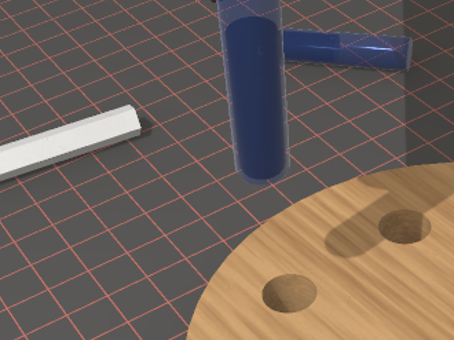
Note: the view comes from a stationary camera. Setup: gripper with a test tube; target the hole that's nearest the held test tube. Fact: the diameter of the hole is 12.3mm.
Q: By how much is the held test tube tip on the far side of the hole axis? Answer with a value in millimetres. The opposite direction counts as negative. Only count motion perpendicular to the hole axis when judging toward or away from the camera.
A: -1

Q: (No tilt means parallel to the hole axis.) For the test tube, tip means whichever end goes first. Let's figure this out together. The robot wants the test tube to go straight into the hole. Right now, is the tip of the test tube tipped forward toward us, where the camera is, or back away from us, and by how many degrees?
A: Back away from us, 3 degrees.

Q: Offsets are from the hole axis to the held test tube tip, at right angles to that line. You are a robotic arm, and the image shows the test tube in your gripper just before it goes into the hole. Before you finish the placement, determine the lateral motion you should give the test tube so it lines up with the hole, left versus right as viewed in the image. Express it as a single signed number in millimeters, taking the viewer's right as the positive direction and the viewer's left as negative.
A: +3 mm

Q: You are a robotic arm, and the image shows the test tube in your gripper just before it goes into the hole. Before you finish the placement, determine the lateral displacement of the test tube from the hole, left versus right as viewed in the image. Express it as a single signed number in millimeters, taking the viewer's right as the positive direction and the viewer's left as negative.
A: -3 mm

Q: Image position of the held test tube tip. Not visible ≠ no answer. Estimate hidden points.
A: [262, 168]

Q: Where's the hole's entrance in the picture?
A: [289, 293]

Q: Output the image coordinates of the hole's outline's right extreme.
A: [316, 290]

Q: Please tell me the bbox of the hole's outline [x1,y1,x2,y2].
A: [261, 274, 317, 313]

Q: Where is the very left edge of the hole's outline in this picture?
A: [261, 295]

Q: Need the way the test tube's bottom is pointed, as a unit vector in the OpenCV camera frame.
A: [0.06, 0.68, 0.73]

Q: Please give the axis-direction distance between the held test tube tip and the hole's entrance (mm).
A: 36

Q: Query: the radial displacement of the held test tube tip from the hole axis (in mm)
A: 3
